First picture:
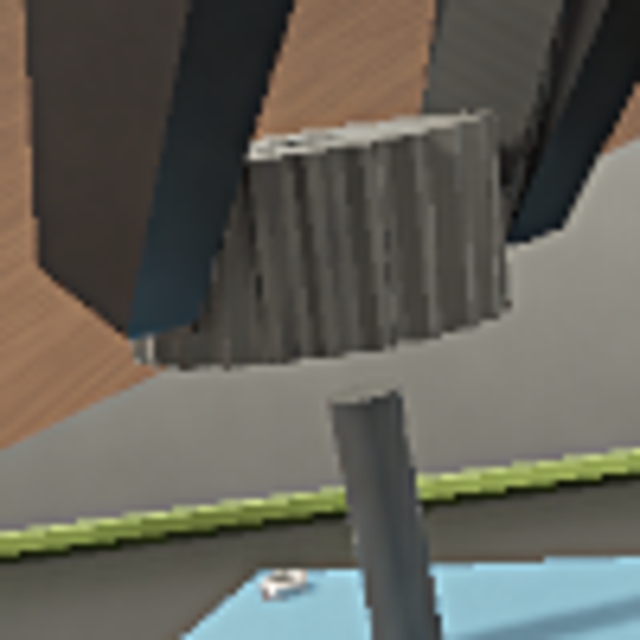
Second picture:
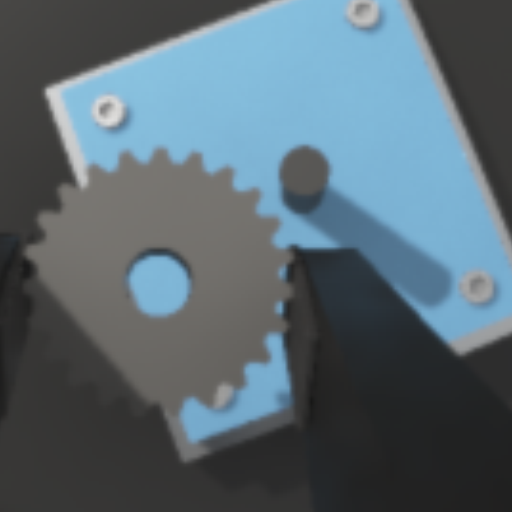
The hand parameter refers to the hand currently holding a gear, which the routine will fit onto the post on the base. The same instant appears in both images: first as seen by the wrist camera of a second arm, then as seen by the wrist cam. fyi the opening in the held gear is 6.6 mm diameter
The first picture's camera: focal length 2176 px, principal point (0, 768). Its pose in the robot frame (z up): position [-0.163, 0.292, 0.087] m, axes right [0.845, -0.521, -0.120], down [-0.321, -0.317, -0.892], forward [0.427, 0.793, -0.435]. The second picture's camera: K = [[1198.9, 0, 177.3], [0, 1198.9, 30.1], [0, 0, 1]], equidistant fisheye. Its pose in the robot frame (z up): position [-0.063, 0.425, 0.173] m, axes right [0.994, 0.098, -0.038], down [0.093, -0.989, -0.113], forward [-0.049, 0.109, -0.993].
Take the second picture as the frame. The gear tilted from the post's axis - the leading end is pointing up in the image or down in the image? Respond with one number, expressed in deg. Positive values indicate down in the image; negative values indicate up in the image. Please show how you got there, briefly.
Leading end at (158, 286)
10 mm back along its center line: (158, 282)
If it were straight, that would be at (147, 282)
The difference has a component of 0.2 px up in the image
At about 10.04 px/mm, that's 0.2 / 10.04 = 0.0 mm
Its back end leans asin(0.0 / 10) = 0° that way
=> 0
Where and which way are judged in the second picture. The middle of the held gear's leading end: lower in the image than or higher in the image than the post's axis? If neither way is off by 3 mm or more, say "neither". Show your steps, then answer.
Leading end at (158, 286), post at (304, 170)
Gap along the axis ≈ 9.8 mm
Pushed straight on, it lands at (167, 288)
Its miss has a component of 116.7 px down in the image
Scale that way ≈ 8.61 px/mm
Offset = 116.7 / 8.61 = 13.6 mm
=> lower
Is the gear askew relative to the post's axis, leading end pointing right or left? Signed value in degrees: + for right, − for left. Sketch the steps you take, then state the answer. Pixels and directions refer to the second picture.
Leading end at (158, 286)
10 mm back along its center line: (158, 282)
If it were straight, that would be at (147, 282)
The difference has a component of 10.7 px right
At about 10.06 px/mm, that's 10.7 / 10.06 = 1.1 mm
Its back end leans asin(1.1 / 10) = 6° that way, so its leading end points left
=> -6
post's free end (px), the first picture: (363, 391)
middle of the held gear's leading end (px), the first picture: (318, 332)
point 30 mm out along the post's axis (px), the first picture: (292, 9)
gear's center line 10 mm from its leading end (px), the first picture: (302, 187)
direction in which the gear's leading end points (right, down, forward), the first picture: [0.15, 0.94, 0.30]
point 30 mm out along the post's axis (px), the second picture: (309, 128)
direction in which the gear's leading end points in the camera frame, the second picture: [-0.02, 0.24, 0.97]
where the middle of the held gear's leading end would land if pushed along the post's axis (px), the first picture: (343, 465)
